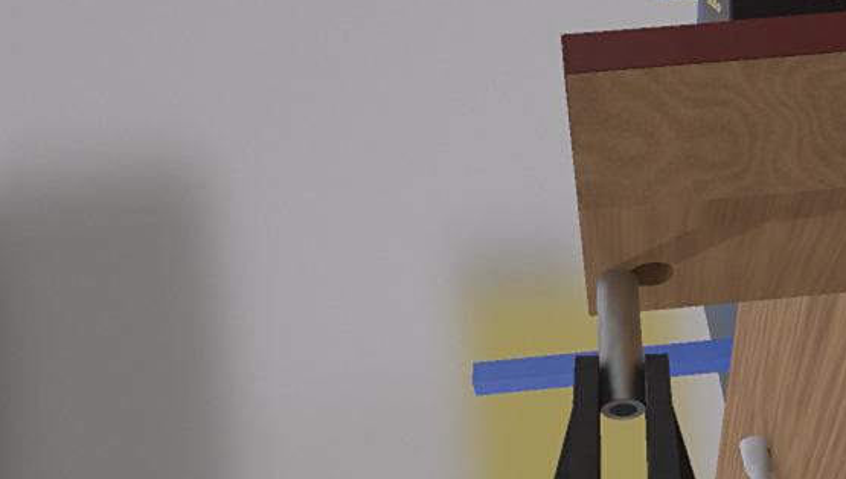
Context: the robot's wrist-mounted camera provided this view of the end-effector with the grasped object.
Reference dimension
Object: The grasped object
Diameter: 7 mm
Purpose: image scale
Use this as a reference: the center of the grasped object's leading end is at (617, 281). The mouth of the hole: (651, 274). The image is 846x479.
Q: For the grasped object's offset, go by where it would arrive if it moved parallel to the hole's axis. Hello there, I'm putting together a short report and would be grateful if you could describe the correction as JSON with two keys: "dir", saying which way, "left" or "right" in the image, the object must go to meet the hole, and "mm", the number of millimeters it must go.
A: {"dir": "right", "mm": 5.8}

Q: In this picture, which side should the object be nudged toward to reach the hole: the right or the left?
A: It should be nudged toward the right.

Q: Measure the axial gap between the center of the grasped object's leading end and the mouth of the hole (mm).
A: 0.7

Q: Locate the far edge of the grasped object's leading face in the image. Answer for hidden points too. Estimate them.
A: (618, 293)

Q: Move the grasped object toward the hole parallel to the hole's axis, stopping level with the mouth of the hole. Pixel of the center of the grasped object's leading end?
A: (616, 278)

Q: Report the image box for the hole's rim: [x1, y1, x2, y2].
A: [627, 262, 674, 286]

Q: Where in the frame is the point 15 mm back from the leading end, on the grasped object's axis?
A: (620, 358)

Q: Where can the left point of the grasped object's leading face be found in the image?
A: (596, 283)

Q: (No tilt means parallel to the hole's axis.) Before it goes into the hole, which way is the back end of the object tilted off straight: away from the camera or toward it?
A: The back end is tilted 8° toward the camera.

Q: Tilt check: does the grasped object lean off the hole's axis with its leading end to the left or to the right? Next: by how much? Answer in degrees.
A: 3° right

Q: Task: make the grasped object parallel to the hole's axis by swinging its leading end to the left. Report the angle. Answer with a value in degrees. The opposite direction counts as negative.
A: 3

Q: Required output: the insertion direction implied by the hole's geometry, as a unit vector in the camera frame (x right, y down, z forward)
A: [-0.10, -0.87, 0.48]

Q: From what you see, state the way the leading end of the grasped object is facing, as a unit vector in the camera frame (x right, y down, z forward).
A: [-0.04, -0.80, 0.59]

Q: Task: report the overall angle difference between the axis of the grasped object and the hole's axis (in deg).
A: 8
